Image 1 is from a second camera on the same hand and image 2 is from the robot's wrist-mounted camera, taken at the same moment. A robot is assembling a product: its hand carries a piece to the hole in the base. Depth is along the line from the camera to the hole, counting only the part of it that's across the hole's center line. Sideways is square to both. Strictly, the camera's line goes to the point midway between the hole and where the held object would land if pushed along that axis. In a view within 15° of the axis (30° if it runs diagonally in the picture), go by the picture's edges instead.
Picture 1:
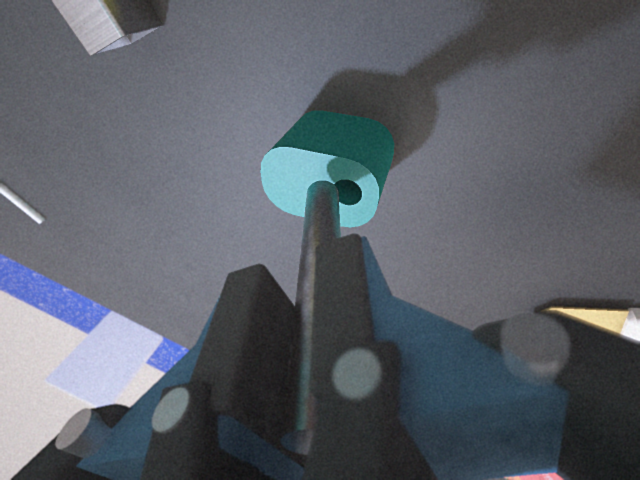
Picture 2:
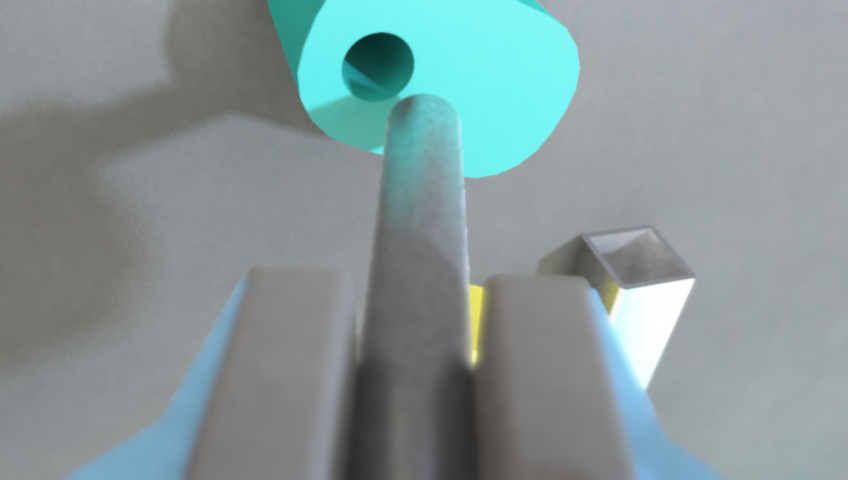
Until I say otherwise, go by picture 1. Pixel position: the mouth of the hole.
[347, 192]
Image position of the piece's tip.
[322, 194]
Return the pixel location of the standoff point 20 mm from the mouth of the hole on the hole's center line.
[327, 233]
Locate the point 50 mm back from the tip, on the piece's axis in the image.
[318, 347]
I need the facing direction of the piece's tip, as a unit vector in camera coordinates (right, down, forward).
[0.02, -0.62, 0.79]
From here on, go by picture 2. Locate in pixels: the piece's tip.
[423, 127]
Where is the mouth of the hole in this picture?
[378, 68]
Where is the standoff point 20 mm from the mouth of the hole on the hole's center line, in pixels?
[424, 151]
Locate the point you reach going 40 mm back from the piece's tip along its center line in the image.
[415, 367]
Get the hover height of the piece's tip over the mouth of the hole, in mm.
7 mm
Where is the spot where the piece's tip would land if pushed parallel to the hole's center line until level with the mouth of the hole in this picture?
[407, 99]
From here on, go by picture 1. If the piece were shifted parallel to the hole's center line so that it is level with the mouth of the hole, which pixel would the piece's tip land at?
[330, 181]
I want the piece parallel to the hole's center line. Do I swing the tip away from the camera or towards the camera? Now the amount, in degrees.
Towards, 11 deg
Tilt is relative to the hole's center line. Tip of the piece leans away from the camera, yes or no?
Yes
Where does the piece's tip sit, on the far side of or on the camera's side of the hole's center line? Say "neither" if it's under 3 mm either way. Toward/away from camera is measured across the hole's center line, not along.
neither
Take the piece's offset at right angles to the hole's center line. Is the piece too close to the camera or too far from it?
Too close
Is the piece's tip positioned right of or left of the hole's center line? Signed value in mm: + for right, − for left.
-6
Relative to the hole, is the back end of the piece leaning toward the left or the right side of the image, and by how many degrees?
Toward the right side, 14 degrees
